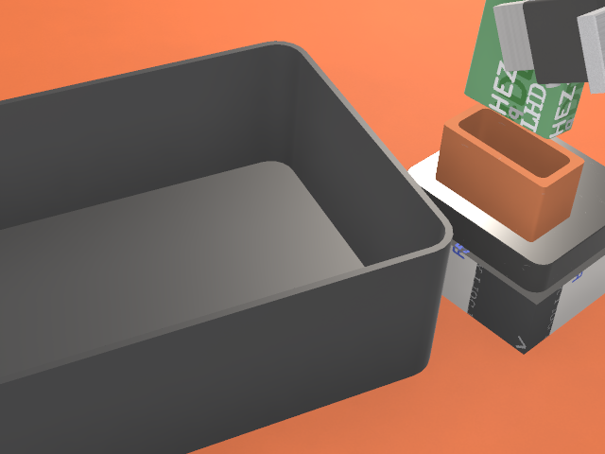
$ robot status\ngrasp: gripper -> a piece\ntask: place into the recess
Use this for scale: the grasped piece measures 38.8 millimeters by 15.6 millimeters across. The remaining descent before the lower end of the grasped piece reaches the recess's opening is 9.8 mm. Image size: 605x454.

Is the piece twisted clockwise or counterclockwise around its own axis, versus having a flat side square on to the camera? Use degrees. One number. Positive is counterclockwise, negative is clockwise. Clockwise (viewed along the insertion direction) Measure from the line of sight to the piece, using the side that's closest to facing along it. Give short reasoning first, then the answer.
Across its leading end, its midline runs from [475, 88] to [560, 134]
Square to the camera, that would run from [464, 98] to [569, 123]
So it's rolled about 30° clockwise
Final answer: -30
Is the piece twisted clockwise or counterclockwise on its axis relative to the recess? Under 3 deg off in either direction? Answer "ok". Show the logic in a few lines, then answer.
Across its leading end, its midline runs from [475, 88] to [560, 134]
Matched to the recess, that would run from [476, 88] to [559, 134]
So it's rolled about 1° counterclockwise
Final answer: ok
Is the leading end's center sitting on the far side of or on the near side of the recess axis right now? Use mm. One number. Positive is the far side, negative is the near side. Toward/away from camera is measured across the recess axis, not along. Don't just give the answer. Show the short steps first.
Leading end at [516, 111], recess at [513, 142]
Gap along the axis ≈ 9.8 mm
Pushed straight in, it lands at [512, 133]
Its miss has a component of 8.6 px to the far side
Scale that way ≈ 1.66 px/mm
Offset = 8.6 / 1.66 = 5.2 mm
Final answer: +5.2
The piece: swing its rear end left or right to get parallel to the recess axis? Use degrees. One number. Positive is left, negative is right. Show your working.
Leading end at [516, 111]
10 mm back along its center line: [523, 86]
If it were straight, that would be at [521, 88]
The difference has a component of 1.2 px right
At about 2.88 px/mm, that's 1.2 / 2.88 = 0.4 mm
Its rear end leans asin(0.4 / 10) = 2° that way, so its leading end points left
Final answer: +2
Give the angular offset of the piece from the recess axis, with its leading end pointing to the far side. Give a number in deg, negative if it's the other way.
-9
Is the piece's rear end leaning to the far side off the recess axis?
yes
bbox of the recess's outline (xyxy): [454, 106, 573, 180]
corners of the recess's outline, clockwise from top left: [454, 124], [486, 106], [573, 160], [542, 180]
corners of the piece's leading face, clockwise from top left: [462, 93], [487, 83], [571, 128], [547, 140]
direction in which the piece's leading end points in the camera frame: [-0.14, 0.82, 0.55]
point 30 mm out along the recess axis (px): [528, 72]
